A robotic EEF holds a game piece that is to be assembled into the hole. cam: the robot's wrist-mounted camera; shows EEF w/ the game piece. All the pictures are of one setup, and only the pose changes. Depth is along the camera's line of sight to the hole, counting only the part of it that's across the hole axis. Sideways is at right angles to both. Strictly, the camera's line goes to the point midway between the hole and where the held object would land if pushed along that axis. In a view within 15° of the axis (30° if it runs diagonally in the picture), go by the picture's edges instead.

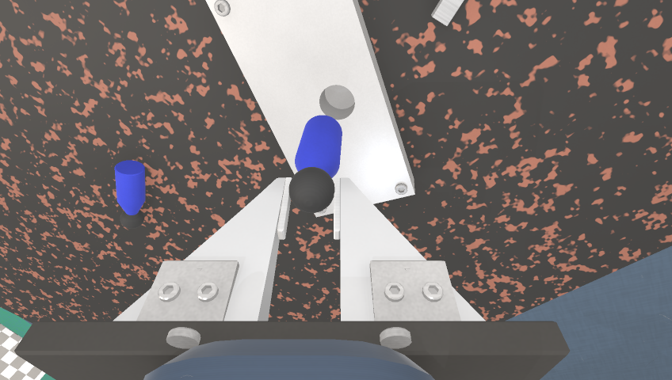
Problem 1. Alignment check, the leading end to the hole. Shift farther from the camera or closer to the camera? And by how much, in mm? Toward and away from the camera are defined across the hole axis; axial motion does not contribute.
5 mm closer
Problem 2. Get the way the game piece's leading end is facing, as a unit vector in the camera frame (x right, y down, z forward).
[0.04, -0.55, 0.84]

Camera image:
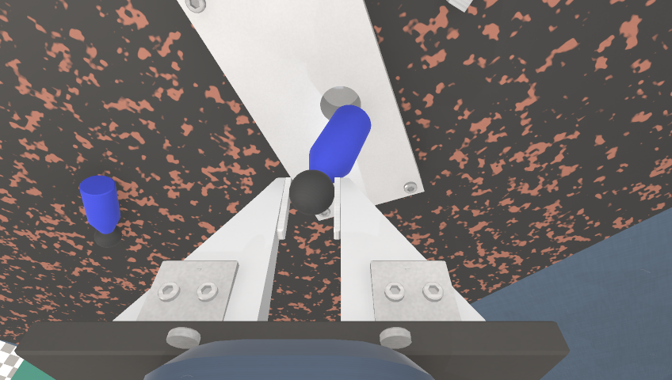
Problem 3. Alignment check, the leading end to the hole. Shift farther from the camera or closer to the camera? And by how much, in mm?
3 mm closer
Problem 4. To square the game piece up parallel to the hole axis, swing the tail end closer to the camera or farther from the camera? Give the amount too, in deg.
1 degree closer
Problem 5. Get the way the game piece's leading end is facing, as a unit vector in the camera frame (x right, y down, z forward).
[0.32, -0.64, 0.70]

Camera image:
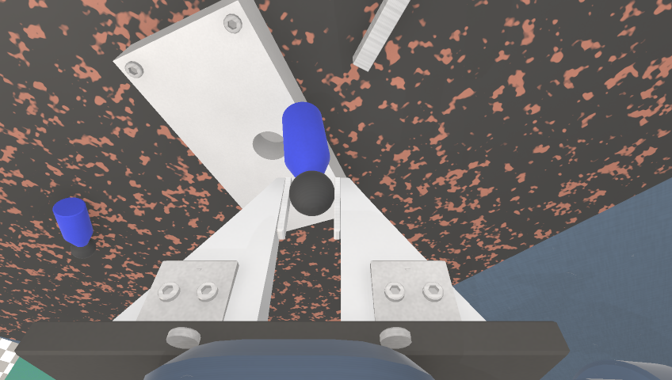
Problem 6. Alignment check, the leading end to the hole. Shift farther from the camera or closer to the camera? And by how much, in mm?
26 mm farther
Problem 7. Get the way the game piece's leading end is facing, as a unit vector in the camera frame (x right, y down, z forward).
[-0.15, -0.68, 0.71]

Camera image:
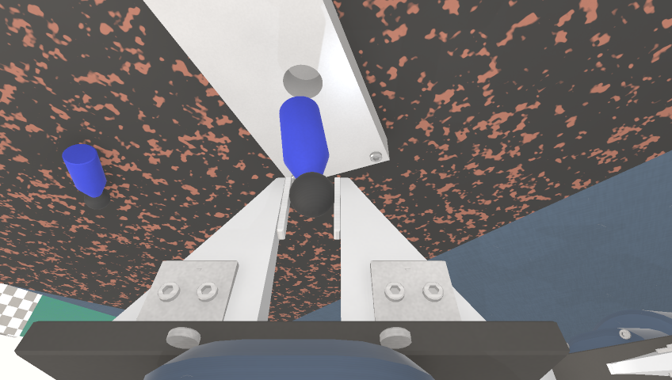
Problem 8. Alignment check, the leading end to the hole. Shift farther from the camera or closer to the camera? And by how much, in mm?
2 mm closer
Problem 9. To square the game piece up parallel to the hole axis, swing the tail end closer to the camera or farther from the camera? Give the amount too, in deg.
4 degrees farther
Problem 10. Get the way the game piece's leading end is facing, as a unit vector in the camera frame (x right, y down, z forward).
[-0.17, -0.74, 0.65]

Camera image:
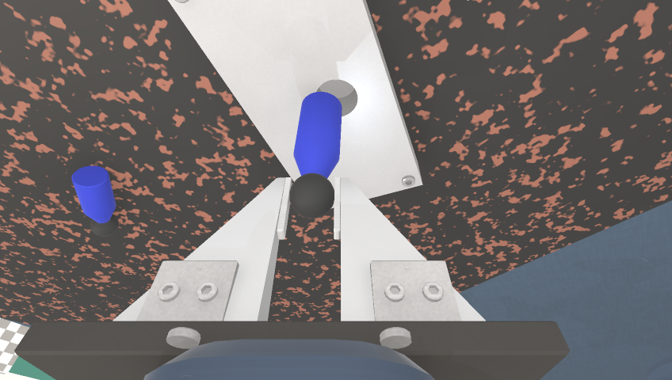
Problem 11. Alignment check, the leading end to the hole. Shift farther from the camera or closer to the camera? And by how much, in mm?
2 mm closer
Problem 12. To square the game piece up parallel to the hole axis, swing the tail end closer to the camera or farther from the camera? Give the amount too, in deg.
7 degrees closer
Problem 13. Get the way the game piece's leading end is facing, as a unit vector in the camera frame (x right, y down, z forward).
[0.04, -0.79, 0.62]

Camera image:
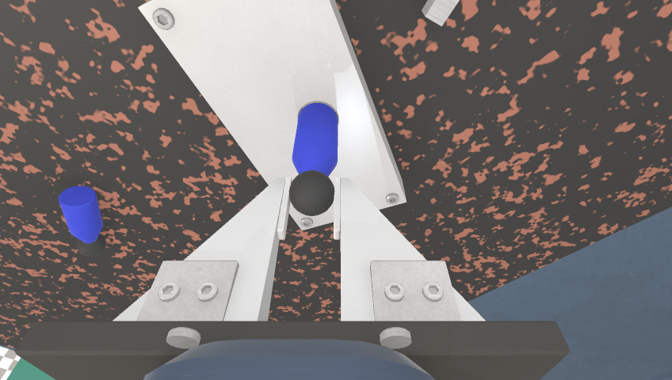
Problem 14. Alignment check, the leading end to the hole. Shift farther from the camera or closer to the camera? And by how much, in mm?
0 mm
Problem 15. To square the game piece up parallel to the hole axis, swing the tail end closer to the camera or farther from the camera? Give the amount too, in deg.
0 degrees
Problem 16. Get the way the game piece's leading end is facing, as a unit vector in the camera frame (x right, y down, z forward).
[0.00, -0.68, 0.73]

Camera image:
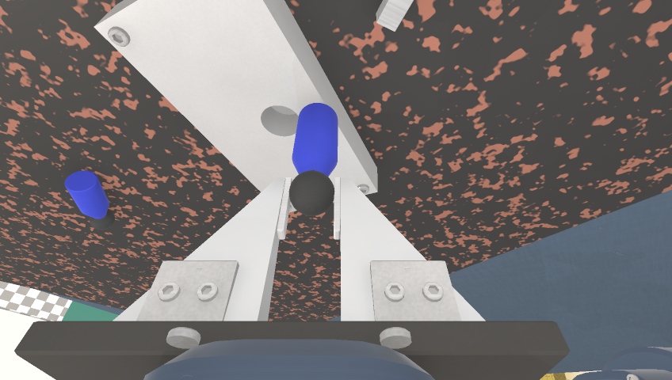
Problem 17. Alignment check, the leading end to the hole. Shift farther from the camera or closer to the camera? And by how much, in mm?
7 mm farther
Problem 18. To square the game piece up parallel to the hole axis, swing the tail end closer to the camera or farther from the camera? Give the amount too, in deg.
9 degrees farther
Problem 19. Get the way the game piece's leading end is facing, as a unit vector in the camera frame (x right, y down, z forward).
[0.00, -0.68, 0.73]

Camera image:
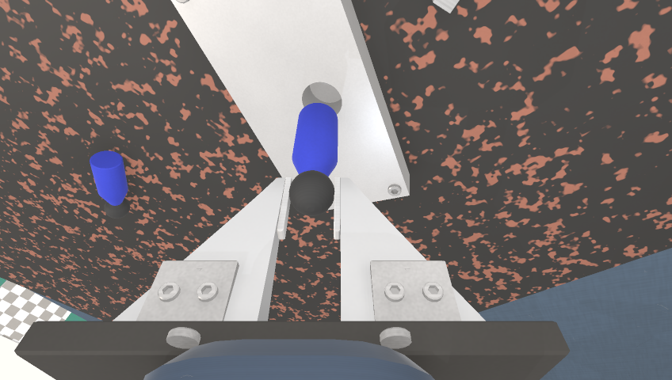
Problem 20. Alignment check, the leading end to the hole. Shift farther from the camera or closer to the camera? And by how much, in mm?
4 mm closer
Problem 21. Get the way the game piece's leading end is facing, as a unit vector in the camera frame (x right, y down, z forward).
[0.00, -0.68, 0.73]
